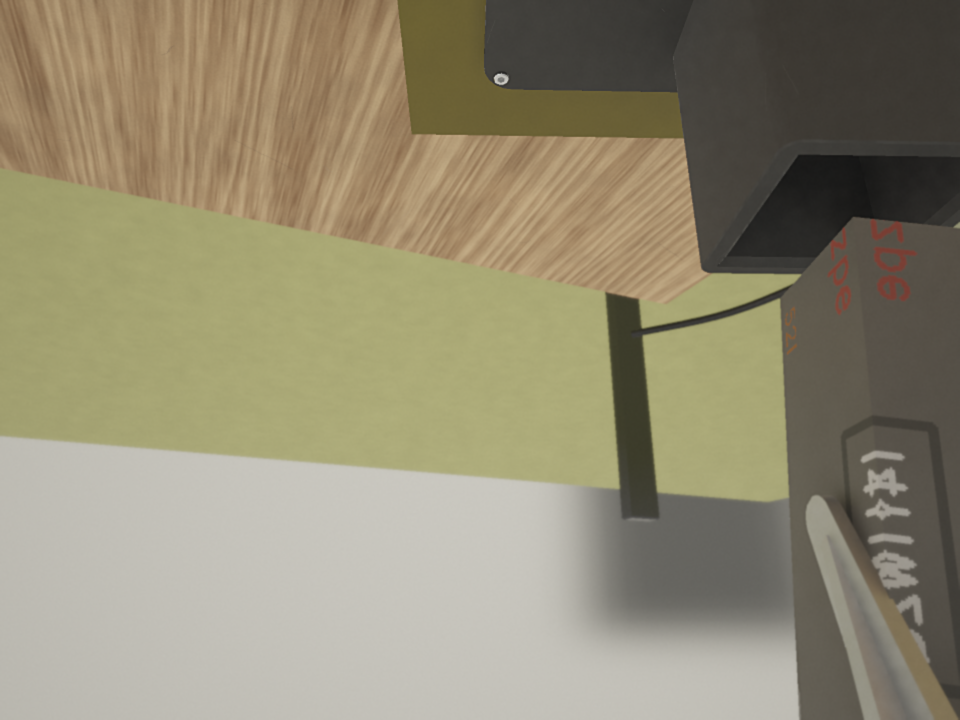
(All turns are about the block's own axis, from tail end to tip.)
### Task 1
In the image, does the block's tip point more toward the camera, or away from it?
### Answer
away

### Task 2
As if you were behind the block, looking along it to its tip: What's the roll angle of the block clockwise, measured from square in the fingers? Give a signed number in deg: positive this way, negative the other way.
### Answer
0

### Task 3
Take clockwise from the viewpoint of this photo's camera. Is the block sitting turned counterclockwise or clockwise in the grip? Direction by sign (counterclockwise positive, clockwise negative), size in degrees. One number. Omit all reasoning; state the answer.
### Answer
0

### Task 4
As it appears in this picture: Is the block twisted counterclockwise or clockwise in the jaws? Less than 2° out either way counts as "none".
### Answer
none
